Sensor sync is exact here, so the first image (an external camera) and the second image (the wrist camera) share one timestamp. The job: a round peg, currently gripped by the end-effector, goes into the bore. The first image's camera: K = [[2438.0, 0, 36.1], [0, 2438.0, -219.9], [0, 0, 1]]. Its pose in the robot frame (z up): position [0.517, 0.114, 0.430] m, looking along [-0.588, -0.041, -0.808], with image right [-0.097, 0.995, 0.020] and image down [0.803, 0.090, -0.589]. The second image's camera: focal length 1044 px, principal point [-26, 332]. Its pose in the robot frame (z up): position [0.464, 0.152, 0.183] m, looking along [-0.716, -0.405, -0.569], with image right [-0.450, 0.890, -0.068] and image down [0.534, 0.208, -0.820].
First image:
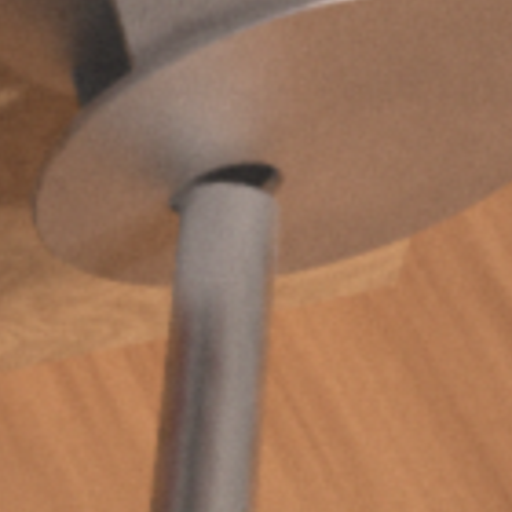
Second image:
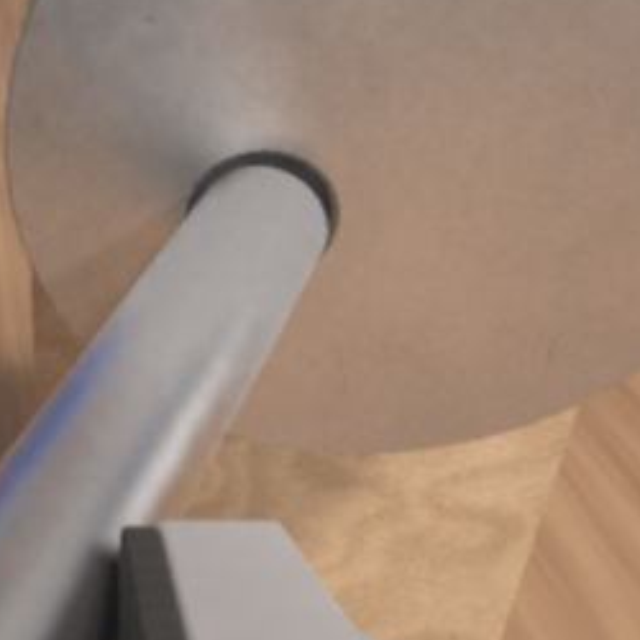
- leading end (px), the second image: [261, 225]
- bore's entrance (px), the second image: [258, 221]

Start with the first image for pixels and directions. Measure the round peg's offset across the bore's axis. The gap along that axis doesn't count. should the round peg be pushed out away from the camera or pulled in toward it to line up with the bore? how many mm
pushed out away from the camera, 1 mm

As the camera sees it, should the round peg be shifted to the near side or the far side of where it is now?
the far side
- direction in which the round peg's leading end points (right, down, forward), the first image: [0.13, -0.79, 0.60]
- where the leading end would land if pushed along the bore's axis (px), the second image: [259, 213]
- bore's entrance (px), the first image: [224, 193]
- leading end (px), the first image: [231, 207]

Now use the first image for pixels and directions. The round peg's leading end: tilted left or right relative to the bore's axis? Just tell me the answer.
right

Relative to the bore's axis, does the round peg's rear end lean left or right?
left
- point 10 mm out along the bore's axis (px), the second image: [266, 270]
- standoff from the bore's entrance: 0.003 m
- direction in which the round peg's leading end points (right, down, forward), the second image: [0.48, -0.52, 0.71]
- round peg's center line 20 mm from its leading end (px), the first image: [218, 343]
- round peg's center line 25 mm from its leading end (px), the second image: [180, 351]
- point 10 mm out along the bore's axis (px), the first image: [245, 259]
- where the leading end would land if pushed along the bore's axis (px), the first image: [225, 190]

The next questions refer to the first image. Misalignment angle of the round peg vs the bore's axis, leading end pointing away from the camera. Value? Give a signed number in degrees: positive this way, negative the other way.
+5

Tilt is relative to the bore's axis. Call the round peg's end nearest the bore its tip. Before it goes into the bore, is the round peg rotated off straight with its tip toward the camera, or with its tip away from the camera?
It's rotated with its tip away from the camera.
